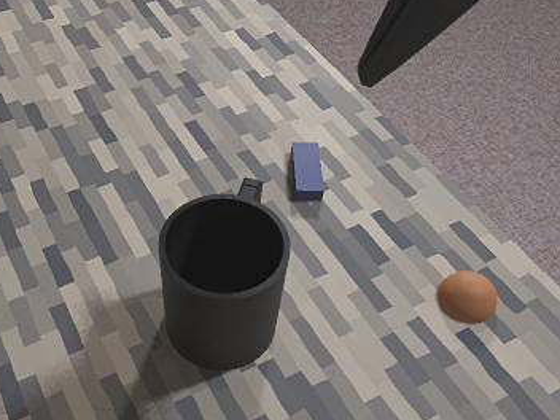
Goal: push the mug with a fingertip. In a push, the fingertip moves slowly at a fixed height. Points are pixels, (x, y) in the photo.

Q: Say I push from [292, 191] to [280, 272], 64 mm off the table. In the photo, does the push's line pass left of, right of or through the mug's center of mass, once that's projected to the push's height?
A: Right of it

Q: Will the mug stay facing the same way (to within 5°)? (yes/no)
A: no
